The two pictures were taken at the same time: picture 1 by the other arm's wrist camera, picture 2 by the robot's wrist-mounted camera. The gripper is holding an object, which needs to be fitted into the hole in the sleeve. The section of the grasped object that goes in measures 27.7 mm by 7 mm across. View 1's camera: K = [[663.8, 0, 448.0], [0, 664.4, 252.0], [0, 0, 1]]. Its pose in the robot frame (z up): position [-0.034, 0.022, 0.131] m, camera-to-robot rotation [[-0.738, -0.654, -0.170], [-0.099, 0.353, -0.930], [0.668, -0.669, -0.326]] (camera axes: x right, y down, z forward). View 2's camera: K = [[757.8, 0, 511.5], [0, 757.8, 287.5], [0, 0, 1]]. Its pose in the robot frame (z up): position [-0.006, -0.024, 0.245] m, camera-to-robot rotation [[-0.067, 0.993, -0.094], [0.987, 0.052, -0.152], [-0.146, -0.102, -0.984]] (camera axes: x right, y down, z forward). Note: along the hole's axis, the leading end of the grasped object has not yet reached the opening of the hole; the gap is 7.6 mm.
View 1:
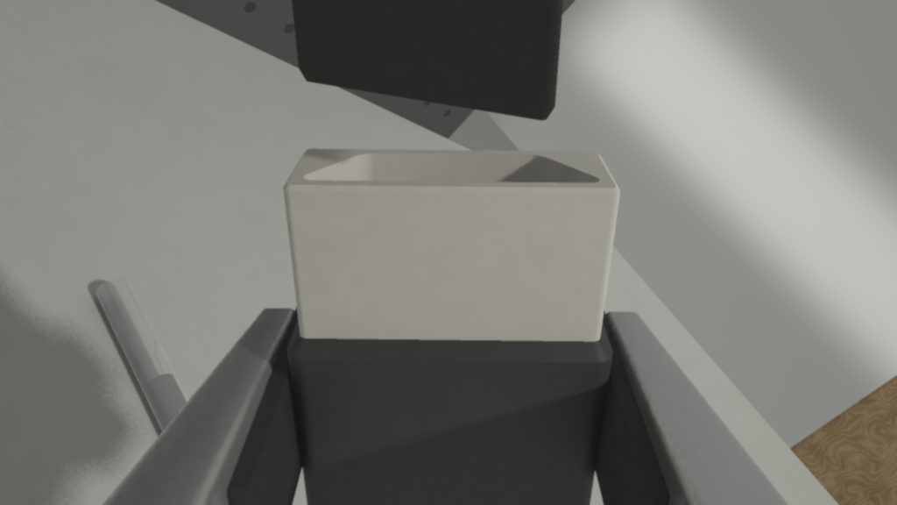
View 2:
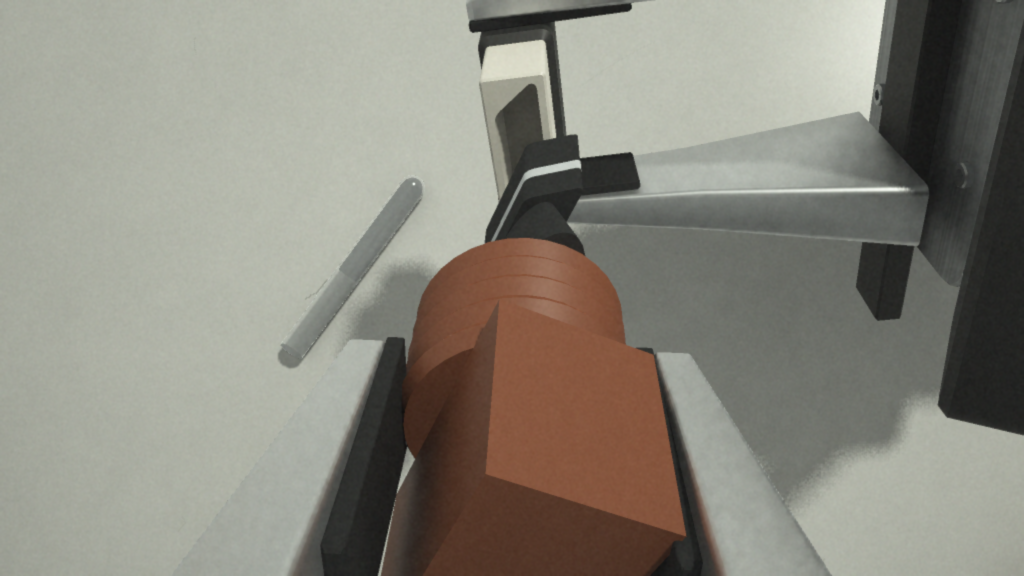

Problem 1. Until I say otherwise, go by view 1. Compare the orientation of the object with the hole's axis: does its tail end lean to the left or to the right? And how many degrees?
0 deg

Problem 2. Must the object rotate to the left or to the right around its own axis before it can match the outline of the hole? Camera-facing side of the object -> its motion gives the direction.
Right

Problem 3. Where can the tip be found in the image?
[431, 91]

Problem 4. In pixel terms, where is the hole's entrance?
[451, 167]

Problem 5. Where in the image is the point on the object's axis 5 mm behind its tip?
[431, 36]

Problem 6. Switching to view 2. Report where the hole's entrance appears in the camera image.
[523, 163]

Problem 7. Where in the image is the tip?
[524, 194]

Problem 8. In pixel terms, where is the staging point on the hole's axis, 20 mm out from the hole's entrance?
[521, 221]

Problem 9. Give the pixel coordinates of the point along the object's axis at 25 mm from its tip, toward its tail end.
[520, 279]

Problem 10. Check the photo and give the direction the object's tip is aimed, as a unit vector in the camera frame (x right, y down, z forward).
[0.03, -0.58, 0.81]

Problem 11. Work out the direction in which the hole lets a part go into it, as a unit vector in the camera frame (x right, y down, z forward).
[0.03, -0.58, 0.82]

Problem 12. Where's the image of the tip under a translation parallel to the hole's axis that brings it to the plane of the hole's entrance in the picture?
[525, 174]

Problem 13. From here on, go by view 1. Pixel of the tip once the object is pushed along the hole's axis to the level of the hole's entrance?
[432, 166]

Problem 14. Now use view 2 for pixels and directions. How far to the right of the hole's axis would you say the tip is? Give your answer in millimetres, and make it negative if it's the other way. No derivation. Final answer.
0
